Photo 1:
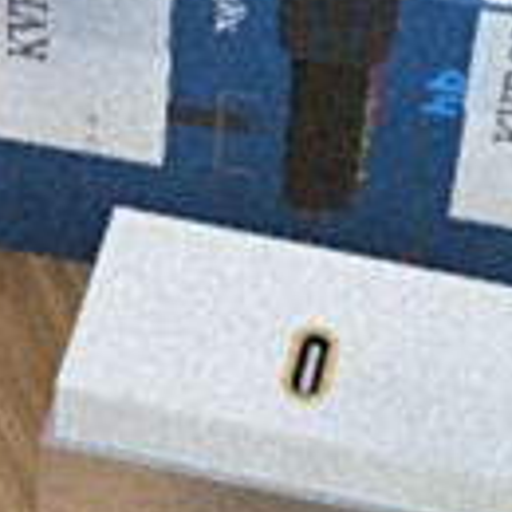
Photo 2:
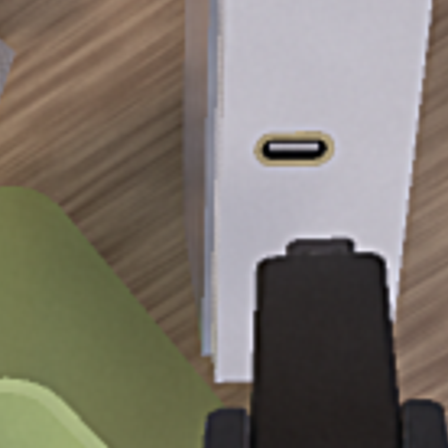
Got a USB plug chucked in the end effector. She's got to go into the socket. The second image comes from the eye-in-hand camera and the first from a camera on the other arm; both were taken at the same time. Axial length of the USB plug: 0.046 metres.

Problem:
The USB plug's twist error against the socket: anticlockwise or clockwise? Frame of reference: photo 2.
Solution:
The twist error is anticlockwise.

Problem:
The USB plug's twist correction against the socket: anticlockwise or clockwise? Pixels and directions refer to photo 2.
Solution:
The twist correction is clockwise.

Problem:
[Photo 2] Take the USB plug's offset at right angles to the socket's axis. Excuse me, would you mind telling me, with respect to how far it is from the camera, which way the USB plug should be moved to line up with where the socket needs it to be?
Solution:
Farther from the camera

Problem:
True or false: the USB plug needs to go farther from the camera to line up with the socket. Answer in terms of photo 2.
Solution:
True

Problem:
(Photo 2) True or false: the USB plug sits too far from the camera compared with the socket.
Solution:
False

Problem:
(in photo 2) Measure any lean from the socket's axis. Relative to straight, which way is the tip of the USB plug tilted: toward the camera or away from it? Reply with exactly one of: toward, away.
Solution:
away

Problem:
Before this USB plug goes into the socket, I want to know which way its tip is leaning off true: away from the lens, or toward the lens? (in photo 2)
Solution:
Away from the lens

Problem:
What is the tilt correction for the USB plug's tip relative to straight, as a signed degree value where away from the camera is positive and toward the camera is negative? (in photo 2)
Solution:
-2°

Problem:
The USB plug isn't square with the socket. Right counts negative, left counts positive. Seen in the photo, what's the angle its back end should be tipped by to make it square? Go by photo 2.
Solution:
-8°

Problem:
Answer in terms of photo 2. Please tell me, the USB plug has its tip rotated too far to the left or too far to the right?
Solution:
Too far to the right.
